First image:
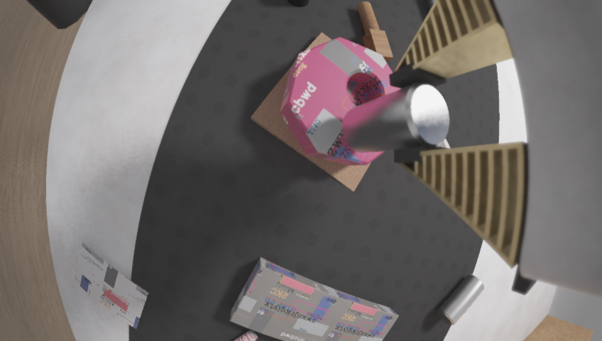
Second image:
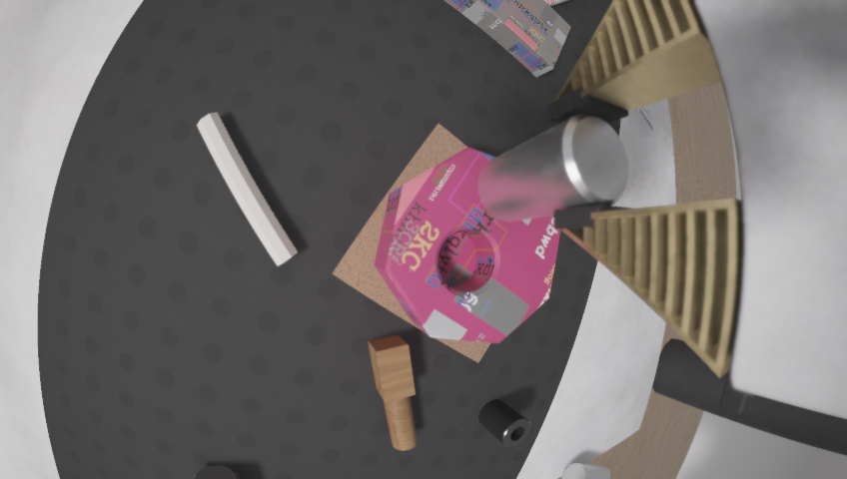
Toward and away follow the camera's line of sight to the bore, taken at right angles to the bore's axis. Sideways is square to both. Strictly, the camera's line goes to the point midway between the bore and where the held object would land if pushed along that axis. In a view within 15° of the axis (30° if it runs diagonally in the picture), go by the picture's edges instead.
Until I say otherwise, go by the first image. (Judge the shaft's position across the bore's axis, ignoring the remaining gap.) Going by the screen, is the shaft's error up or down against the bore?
The error is down on the screen.
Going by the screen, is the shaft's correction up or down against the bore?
The correction is up on the screen.
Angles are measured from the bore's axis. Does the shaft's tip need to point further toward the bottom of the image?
Yes
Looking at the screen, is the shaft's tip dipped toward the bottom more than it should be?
No
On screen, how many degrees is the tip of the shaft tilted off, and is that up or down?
3°, up
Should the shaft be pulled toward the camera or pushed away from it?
pushed
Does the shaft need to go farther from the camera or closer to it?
Farther from the camera, by 28 mm.
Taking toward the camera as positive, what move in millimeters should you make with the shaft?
-28 mm
